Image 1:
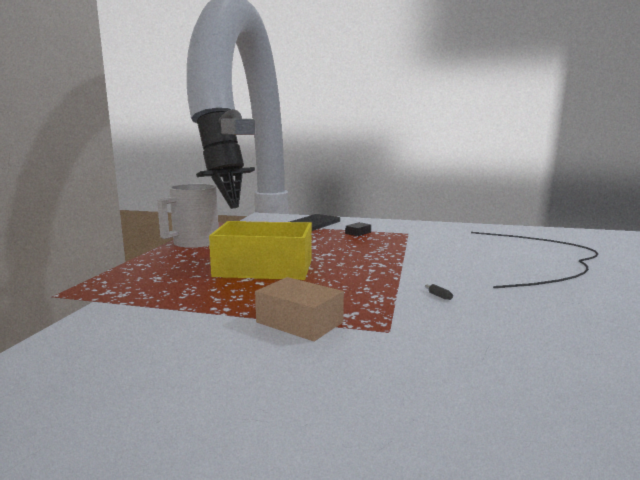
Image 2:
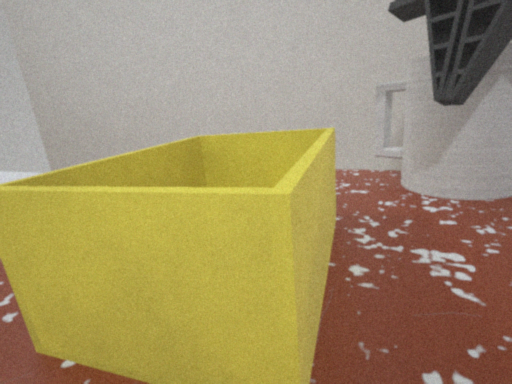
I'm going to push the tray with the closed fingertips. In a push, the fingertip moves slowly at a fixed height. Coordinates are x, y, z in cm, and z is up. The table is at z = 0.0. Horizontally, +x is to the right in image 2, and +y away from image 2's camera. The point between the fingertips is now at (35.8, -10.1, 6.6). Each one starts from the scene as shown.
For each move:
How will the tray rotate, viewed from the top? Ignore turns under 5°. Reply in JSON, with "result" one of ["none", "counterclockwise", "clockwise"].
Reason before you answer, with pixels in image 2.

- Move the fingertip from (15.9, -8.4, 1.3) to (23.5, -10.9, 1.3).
Center of mass: (226, 223)
Path: (110, 217) to (223, 222)
Looking along the push, its line passes 2.1 cm left of the center of mass.
Pushing on the left turns it clockwise.
Answer: {"result": "clockwise"}

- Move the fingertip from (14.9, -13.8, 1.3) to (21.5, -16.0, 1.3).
Center of mass: (226, 223)
Path: (32, 261) to (158, 277)
Looking along the push, its line passes 3.4 cm right of the center of mass.
Pushing on the right turns it counterclockwise.
Answer: {"result": "counterclockwise"}

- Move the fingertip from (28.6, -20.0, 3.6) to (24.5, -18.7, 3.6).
Center of mass: (226, 223)
Path: (392, 269) to (220, 254)
Looking along the push, its line passes 5.0 cm left of the center of mass.
Pushing on the left turns it clockwise.
Answer: {"result": "clockwise"}

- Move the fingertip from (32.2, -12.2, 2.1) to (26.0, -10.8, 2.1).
Center of mass: (226, 223)
Path: (392, 204) to (267, 205)
Looking along the push, its line passes 2.8 cm right of the center of mass.
Pushing on the right turns it counterclockwise.
Answer: {"result": "counterclockwise"}

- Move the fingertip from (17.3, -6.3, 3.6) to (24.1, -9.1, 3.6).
Center of mass: (226, 223)
Path: (137, 174) to (232, 175)
Looking along the push, its line passes 3.9 cm left of the center of mass.
Pushing on the left turns it clockwise.
Answer: {"result": "clockwise"}
